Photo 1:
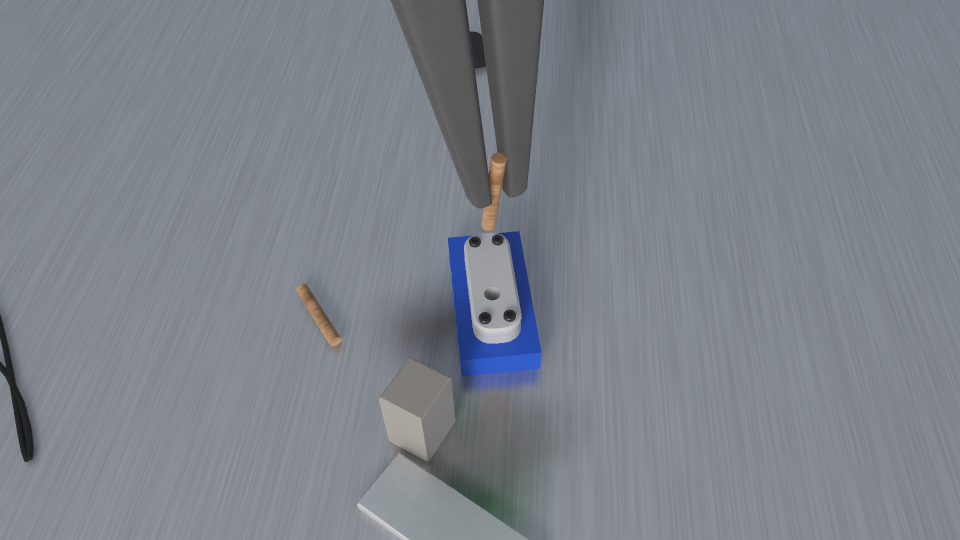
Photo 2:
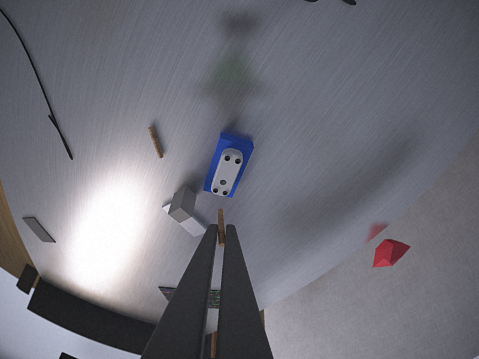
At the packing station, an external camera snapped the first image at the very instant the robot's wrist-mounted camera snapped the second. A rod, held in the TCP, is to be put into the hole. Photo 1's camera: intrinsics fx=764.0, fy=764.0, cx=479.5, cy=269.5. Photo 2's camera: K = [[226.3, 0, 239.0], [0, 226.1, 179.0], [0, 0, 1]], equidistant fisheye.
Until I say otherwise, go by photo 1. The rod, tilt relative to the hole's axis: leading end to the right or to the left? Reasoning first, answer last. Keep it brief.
Leading end at (488, 225)
30 mm back along its center line: (498, 159)
If it were straight, that would be at (487, 159)
The difference has a component of 11.2 px to the right
At about 3.3 px/mm, that's 11.2 / 3.3 = 3.4 mm
Its tail end leans asin(3.4 / 30) = 7° that way, so its leading end points to the left
So: left

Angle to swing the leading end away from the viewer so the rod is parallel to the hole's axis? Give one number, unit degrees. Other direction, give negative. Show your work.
Leading end at (488, 225)
30 mm back along its center line: (498, 159)
If it were straight, that would be at (487, 159)
The difference has a component of 0.4 px toward the viewer
At about 2.28 px/mm, that's 0.4 / 2.28 = 0.2 mm
Its tail end leans asin(0.2 / 30) = 0° that way
So: 0

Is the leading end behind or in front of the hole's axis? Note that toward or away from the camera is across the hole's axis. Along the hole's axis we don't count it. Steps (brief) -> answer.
Photo 1: leading end at (488, 225), hole at (492, 293)
Photo 2: leading end at (220, 210), hole at (223, 182)
Let g be the gap along the axis, d the offset away from photo 1's camera, and s the offset to the right in photo 1
s ≈ -1.0 mm
In photo 1 it looks 22.7 mm out along the axis: 0.6 g + 0.8 d = 22.7
In photo 2 it looks 21.1 mm out along the axis: 0.63 g - 0.74 d + 0.24 s = 21.1
Solving: g = 35.7 mm, d = 1.6 mm
So: behind

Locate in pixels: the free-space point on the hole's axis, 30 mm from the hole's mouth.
(491, 240)

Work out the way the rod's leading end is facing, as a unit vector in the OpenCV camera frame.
[-0.09, 0.62, 0.78]

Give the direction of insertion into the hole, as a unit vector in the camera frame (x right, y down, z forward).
[0.02, 0.62, 0.78]

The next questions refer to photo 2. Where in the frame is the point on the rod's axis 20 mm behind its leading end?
(221, 232)

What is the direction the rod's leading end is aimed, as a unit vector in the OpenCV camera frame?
[-0.10, -0.65, 0.75]

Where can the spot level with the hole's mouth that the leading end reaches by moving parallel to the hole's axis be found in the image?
(222, 180)

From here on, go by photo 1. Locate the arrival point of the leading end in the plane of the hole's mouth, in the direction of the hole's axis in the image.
(489, 290)

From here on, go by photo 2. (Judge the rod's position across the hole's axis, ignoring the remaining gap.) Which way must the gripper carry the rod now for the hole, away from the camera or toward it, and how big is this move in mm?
Away from the camera, 1.8 mm.
